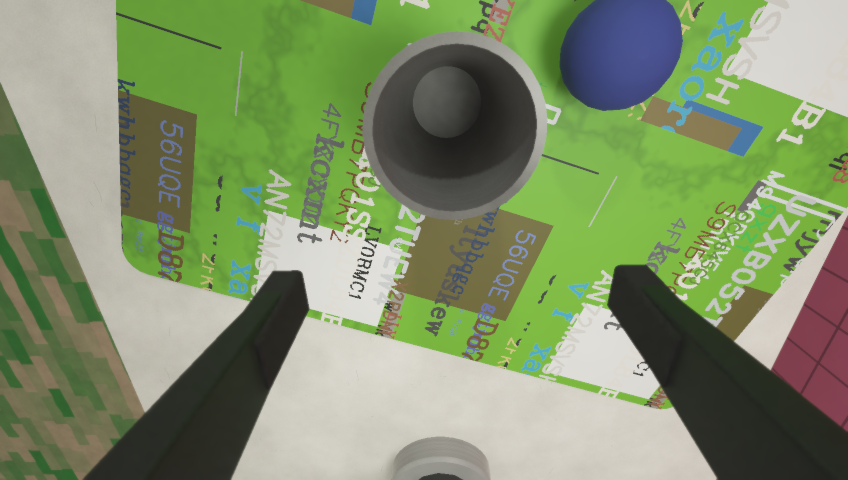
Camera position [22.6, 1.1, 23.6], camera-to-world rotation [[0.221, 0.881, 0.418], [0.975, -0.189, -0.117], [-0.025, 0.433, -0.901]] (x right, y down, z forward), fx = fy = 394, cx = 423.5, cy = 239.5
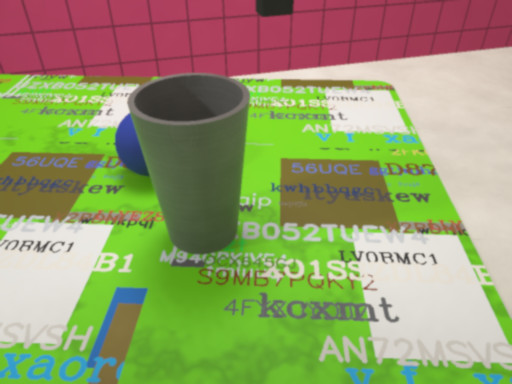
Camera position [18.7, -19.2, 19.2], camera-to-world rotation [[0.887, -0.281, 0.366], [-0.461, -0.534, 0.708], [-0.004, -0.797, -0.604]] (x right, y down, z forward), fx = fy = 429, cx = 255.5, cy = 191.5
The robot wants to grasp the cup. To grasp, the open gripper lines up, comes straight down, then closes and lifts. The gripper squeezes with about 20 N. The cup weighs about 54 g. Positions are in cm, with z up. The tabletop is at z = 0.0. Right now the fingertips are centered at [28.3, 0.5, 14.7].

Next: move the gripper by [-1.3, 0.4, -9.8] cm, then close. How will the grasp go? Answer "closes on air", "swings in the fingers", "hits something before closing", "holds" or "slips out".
holds
